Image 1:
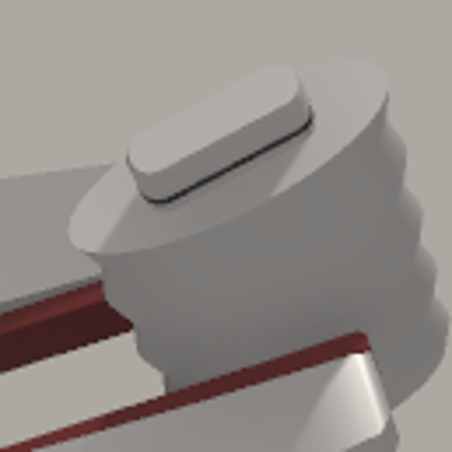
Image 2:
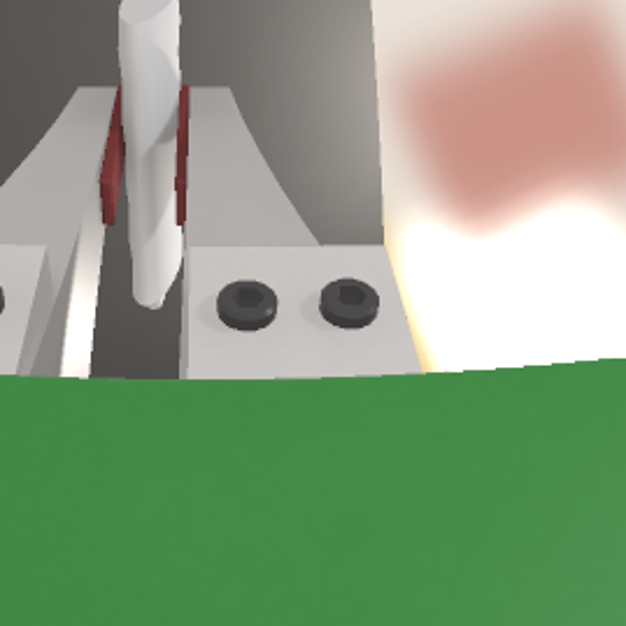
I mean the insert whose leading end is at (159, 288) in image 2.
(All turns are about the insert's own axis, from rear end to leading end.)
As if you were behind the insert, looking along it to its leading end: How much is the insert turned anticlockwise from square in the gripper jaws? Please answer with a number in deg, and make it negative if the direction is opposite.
-10
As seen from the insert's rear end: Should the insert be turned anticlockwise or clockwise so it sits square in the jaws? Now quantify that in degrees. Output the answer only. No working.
anticlockwise, 10°
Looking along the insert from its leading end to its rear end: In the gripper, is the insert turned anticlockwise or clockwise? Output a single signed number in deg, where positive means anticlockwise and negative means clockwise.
10
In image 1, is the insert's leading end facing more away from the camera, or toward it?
toward
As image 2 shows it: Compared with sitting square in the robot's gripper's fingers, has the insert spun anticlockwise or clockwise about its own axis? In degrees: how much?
clockwise, 10°
